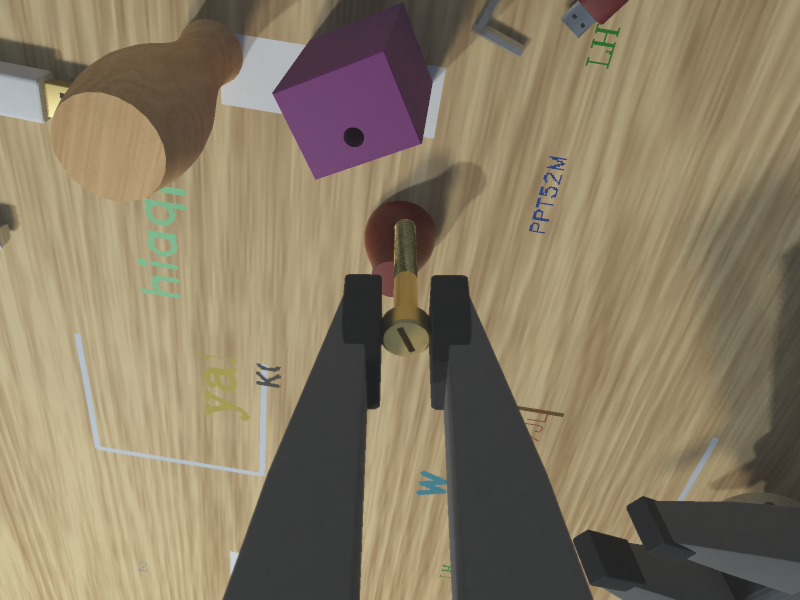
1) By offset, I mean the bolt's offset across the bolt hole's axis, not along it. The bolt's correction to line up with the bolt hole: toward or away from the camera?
Toward
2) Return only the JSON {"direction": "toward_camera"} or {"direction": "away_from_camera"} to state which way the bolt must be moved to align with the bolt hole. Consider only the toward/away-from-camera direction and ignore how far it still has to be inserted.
{"direction": "toward_camera"}
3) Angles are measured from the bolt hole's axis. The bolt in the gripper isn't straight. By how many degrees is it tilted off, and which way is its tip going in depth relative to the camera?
2°, tip toward the camera
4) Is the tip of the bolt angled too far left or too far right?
Too far left
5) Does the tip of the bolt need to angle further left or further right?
Further right
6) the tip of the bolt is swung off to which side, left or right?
left
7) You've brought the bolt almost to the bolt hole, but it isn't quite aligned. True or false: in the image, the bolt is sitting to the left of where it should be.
False
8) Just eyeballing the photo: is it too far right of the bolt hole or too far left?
It's too far right.
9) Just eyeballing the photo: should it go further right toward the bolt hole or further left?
It should go further left.
